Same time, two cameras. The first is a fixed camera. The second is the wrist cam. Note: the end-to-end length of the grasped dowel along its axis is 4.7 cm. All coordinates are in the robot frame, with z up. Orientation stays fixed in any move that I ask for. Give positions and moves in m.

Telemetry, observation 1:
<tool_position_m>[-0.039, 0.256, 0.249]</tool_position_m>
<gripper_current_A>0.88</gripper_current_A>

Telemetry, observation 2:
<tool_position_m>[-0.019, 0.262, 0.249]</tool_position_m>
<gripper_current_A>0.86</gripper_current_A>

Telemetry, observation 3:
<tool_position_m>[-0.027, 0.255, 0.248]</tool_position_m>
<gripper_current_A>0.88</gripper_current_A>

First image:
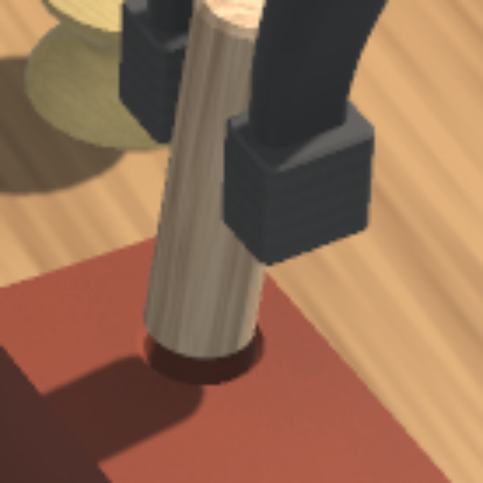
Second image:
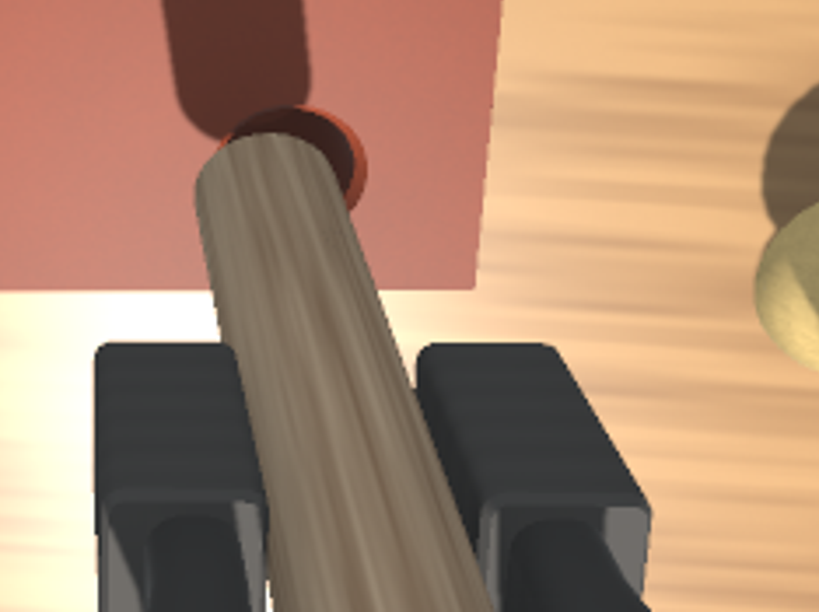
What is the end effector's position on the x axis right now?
-0.027
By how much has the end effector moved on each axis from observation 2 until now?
[-0.008, -0.007, -0.001]
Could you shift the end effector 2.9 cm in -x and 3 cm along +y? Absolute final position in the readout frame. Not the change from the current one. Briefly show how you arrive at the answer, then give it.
Now at [-0.027, 0.255, 0.248]
Move by [-0.029, 0.030, 0.000]
x: -0.027 - 0.029 = -0.056
y: 0.255 + 0.030 = 0.285
z: 0.248 + 0.000 = 0.248
Answer: [-0.056, 0.285, 0.248]
